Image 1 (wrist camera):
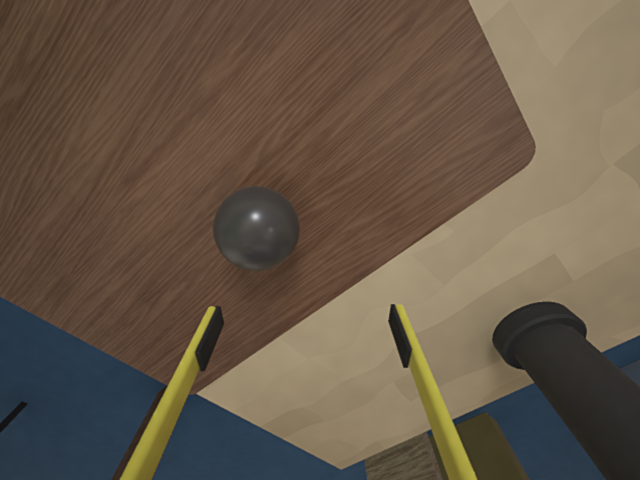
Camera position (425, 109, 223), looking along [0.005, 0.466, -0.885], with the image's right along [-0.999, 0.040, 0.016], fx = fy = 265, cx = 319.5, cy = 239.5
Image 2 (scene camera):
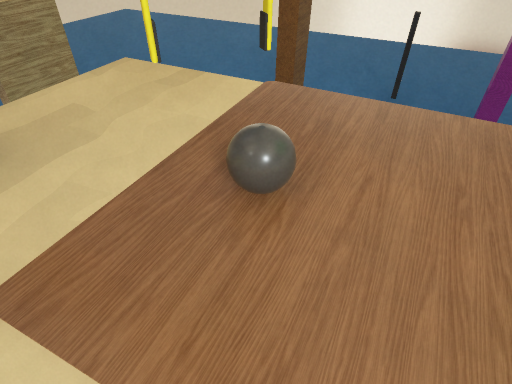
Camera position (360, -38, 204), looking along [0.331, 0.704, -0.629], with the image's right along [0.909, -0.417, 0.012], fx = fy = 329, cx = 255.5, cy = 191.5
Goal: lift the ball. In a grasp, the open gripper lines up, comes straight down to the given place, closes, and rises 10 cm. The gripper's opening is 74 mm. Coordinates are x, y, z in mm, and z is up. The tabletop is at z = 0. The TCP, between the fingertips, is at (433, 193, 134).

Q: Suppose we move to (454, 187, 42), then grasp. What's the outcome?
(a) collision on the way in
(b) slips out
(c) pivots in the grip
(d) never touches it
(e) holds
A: a

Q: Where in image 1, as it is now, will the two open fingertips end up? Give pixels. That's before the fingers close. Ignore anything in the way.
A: (231, 219) and (331, 219)

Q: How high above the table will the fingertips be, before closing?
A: 42 mm

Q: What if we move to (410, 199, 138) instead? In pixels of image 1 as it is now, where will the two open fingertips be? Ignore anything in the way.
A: (276, 329) and (442, 326)

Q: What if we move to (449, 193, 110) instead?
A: (206, 283) and (348, 281)

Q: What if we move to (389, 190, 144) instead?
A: (322, 322) and (504, 320)
